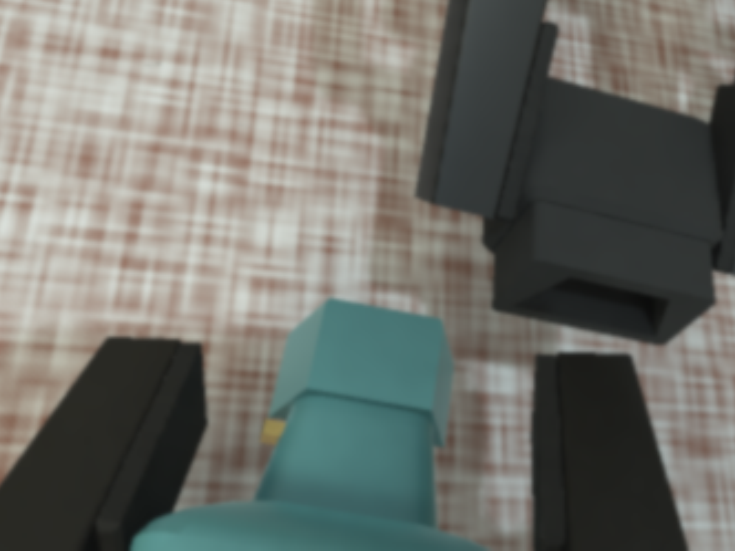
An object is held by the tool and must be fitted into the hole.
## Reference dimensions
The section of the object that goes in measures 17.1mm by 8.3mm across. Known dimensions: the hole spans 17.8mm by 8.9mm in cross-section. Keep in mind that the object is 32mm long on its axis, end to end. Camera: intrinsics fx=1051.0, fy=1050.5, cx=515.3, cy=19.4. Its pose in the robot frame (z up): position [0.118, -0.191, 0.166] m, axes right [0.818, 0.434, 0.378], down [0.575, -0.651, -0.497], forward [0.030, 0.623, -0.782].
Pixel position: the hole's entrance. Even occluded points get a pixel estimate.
[602, 305]
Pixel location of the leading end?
[379, 326]
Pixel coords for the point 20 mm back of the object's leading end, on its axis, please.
[340, 543]
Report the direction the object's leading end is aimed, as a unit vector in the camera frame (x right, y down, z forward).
[0.08, -0.73, 0.68]
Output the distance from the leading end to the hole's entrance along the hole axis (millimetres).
8 mm
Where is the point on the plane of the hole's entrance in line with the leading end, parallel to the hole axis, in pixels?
[387, 257]
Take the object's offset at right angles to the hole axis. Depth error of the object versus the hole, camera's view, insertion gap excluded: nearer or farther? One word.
nearer
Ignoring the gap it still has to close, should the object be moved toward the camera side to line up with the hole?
No
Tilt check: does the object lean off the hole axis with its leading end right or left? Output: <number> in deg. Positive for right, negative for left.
3
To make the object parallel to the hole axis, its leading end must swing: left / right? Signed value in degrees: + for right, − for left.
-3
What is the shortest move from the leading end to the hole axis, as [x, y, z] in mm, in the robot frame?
[22.7, 9.6, -0.1]
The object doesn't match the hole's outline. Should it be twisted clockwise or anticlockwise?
clockwise
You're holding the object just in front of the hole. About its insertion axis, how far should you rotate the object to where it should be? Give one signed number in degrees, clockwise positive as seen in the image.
+8°
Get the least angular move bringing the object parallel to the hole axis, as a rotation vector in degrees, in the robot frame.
[0, 0, 3]
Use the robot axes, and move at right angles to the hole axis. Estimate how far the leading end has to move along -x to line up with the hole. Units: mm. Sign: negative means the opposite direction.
-23
